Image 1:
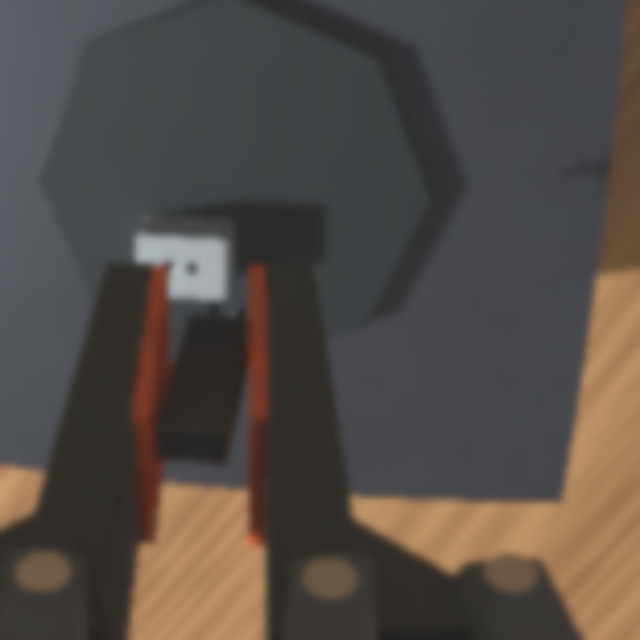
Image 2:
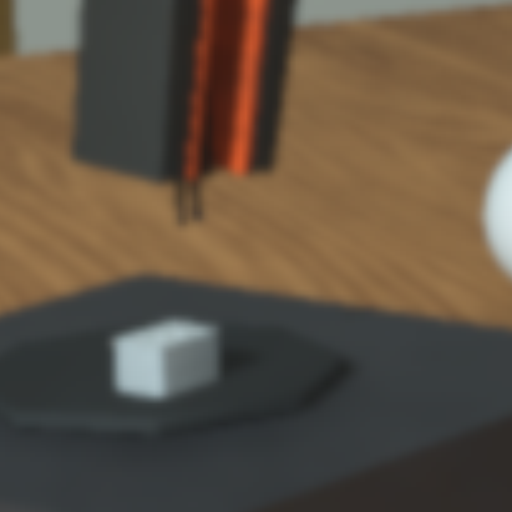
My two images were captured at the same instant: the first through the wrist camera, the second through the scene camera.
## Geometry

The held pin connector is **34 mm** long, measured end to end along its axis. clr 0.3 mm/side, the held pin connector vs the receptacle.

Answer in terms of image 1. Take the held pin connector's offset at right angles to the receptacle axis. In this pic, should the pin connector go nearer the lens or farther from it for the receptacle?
Farther
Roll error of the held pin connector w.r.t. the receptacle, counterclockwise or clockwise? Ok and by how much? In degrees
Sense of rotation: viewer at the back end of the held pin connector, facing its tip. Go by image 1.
Can't tell exactly from this view: probably between 21° clockwise and 12° counterclockwise. A closer look or another angle would help.
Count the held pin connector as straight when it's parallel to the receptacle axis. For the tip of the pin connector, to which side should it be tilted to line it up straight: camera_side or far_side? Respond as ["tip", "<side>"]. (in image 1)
["tip", "camera_side"]
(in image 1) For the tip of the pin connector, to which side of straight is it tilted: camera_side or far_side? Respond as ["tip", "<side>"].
["tip", "far_side"]
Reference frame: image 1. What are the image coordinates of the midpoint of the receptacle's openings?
(181, 267)
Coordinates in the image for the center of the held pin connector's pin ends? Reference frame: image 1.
(227, 307)
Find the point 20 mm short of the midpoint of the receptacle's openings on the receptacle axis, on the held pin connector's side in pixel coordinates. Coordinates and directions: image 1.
(155, 335)
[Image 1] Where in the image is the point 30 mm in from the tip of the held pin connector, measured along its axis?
(195, 426)
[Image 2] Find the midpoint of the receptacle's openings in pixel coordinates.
(166, 334)
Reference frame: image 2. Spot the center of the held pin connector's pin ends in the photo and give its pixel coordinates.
(189, 222)
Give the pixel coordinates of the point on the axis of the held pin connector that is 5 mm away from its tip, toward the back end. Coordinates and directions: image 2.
(187, 190)
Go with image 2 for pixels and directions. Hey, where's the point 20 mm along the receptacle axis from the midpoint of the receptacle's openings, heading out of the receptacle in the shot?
(158, 205)
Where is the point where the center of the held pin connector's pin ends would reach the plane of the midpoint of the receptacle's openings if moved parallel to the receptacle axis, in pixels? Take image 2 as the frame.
(195, 320)
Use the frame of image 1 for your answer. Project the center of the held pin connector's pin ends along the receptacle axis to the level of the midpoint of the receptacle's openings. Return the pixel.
(241, 257)
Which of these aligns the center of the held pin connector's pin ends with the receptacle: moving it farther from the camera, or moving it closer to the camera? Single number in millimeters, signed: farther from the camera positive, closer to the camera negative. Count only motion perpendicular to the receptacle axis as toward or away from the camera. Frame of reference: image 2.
-7.8
